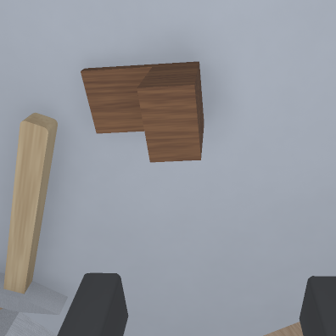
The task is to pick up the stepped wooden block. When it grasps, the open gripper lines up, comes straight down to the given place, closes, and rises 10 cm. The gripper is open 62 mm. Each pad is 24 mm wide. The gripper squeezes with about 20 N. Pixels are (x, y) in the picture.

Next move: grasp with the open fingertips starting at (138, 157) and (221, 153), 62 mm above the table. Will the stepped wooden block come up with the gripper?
Yes
